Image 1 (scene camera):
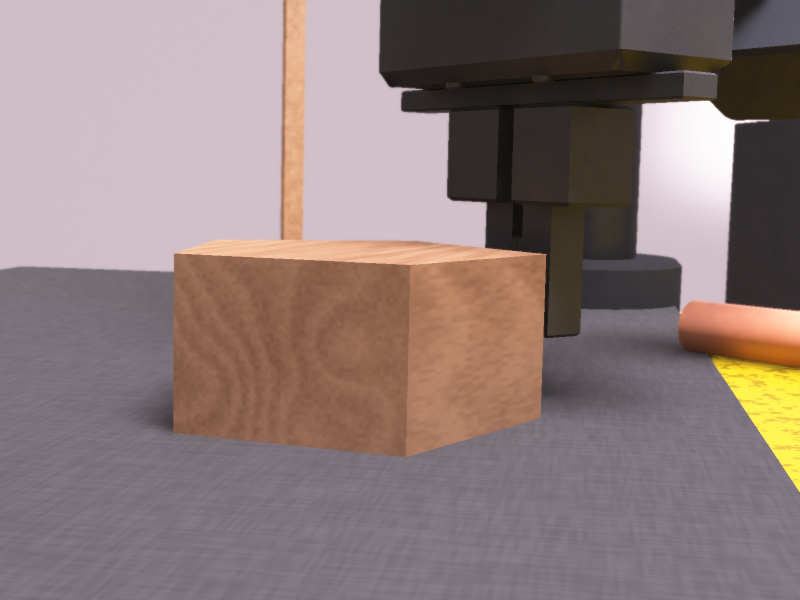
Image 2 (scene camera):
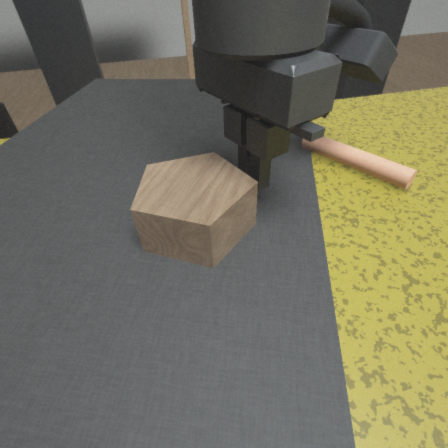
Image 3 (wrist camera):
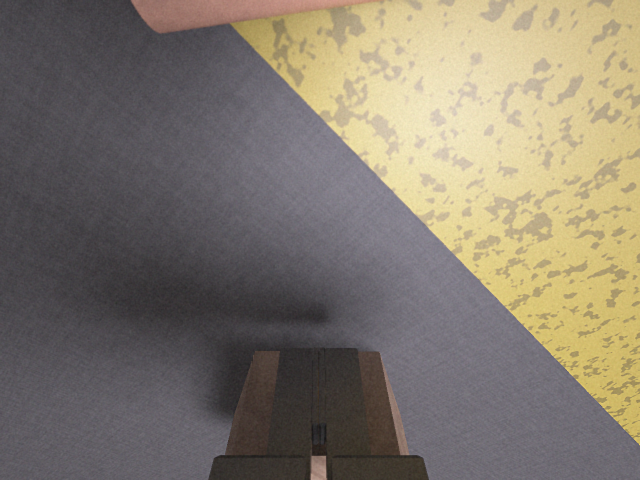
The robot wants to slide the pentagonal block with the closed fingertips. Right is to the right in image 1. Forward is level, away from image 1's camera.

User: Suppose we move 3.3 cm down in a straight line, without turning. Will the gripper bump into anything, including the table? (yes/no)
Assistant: yes
